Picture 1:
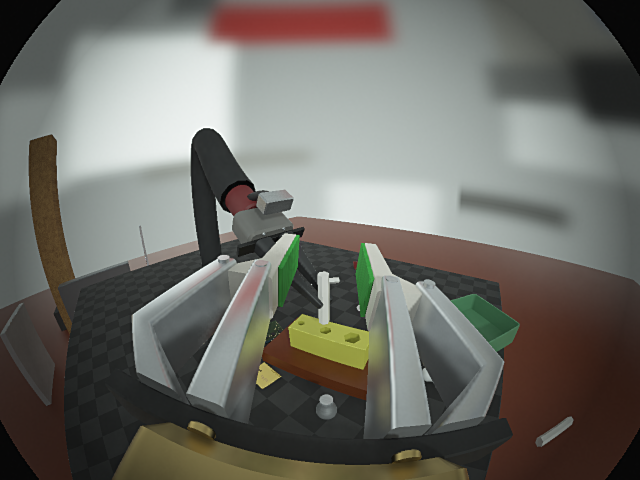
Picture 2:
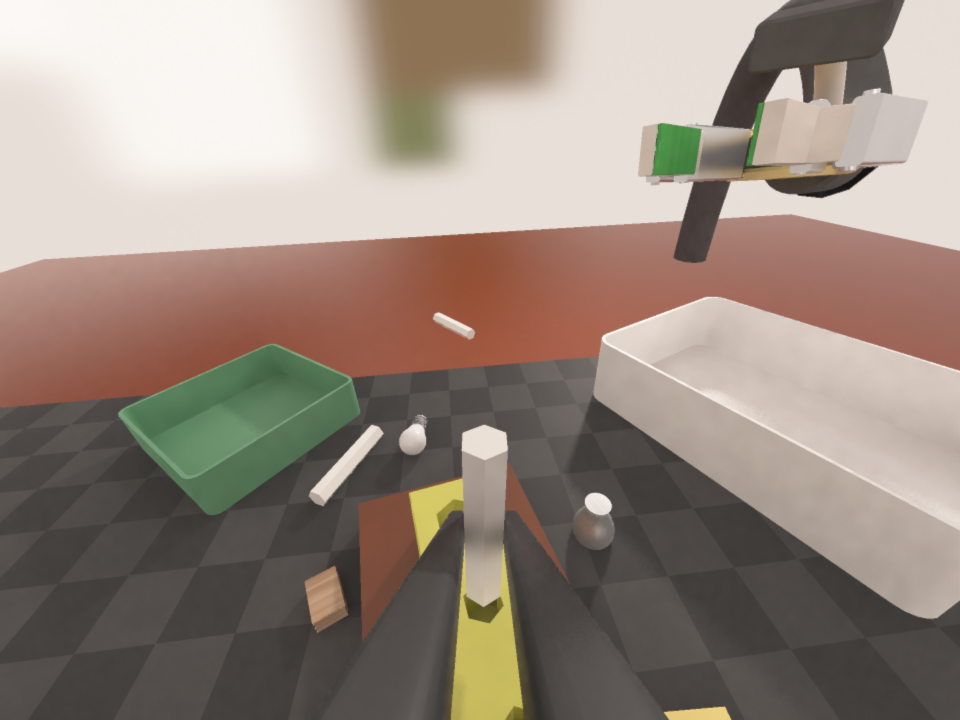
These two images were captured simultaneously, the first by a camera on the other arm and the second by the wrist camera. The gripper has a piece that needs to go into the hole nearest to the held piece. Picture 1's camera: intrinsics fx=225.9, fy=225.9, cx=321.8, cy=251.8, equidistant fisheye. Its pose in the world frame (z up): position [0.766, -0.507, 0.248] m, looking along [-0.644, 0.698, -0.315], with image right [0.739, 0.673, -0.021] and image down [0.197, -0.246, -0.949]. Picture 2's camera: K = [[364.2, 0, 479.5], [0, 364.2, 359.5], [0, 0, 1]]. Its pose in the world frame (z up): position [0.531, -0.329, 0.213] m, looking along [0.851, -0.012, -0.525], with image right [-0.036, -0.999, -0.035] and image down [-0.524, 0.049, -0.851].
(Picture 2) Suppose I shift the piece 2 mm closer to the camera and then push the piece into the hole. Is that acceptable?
No. That move goes the wrong way. Swing the piece's top 2.1° left and 2.3° closer to the camera, pivoting on its tip. Twist it 17.1° counterclockwise, as seen from its top. Shift the piece 2 mm farther from the camera. Then slide it straight in.
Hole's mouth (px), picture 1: (325, 330)
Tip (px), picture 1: (324, 321)
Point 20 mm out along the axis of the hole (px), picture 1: (325, 318)
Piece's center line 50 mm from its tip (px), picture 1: (323, 289)
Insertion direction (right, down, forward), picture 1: [0.02, 0.95, 0.31]
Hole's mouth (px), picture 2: (483, 600)
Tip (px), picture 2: (483, 586)
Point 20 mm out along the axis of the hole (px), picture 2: (481, 573)
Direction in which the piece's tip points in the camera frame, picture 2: [0.00, 0.87, 0.49]
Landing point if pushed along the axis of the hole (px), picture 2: (484, 605)
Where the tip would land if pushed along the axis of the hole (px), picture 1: (324, 330)
